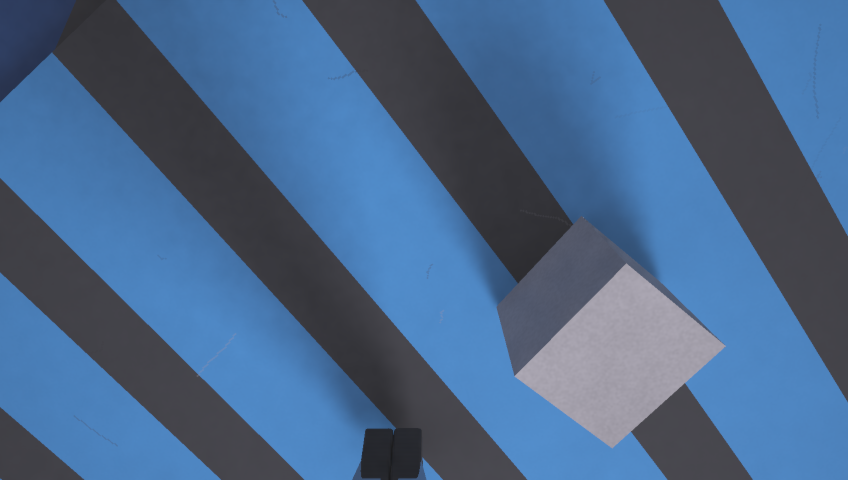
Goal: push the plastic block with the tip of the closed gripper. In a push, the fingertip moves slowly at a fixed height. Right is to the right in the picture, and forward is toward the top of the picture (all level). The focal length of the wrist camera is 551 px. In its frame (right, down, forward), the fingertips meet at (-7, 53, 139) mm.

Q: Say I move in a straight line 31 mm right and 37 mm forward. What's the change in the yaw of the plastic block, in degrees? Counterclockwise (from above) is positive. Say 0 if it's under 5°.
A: -11
